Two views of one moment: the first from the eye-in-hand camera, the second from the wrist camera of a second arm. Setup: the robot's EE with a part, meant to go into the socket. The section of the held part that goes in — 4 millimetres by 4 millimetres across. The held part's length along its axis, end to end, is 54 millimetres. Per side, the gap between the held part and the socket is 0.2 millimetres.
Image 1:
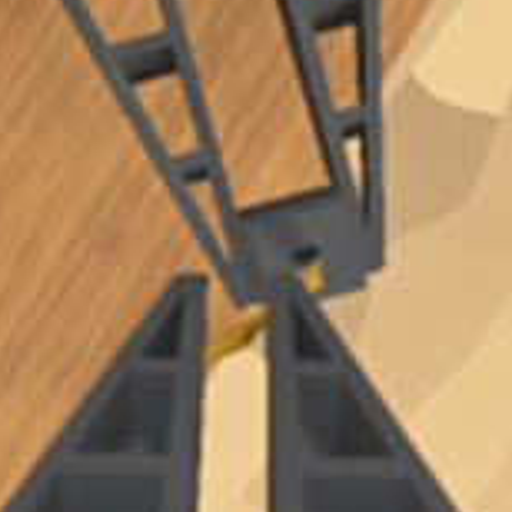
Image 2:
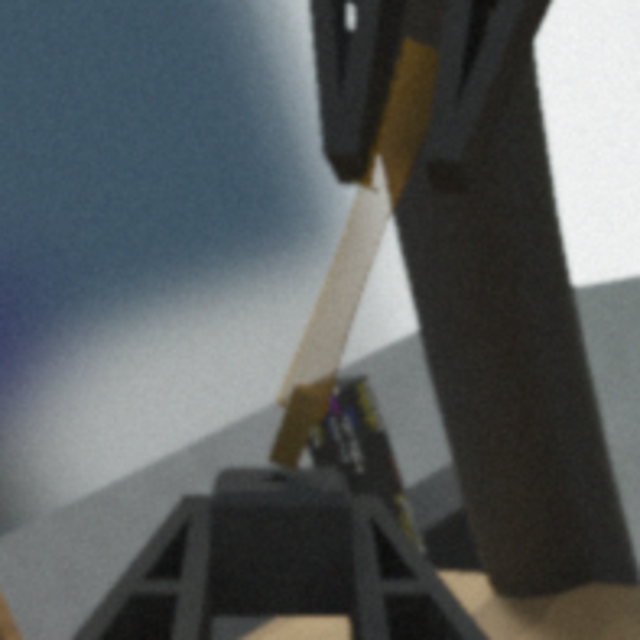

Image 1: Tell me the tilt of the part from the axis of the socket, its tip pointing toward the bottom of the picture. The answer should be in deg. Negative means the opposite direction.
-1

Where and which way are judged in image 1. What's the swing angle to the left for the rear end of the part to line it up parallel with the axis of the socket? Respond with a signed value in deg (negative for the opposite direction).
-20

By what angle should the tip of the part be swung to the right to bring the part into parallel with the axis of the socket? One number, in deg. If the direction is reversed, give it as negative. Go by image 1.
-20

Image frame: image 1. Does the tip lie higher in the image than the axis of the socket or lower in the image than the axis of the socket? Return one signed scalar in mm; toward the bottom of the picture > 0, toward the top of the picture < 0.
+2.1

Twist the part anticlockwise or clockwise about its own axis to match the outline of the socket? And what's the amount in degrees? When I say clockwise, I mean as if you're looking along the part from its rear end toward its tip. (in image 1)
Unclear from this view: somewhere between 28 degrees clockwise and 4 degrees anticlockwise. I'd look again from closer, or from another side.

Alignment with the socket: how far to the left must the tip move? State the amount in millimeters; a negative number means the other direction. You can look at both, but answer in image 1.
+0.6

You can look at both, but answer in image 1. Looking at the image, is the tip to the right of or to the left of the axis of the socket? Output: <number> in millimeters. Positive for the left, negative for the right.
-0.6
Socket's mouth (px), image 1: (307, 261)
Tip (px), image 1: (312, 275)
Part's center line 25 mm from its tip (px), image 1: (275, 305)
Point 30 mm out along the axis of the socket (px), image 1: (334, 293)
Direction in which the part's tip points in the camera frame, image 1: [0.26, -0.24, 0.93]
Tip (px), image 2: (280, 461)
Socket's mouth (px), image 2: (280, 477)
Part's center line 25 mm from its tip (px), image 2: (345, 282)
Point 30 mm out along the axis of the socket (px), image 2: (280, 242)
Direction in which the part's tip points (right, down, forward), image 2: [-0.33, 0.88, 0.34]
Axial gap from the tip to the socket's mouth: 1.6 mm
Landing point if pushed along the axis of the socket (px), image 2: (280, 473)
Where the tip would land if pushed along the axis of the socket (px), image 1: (311, 274)
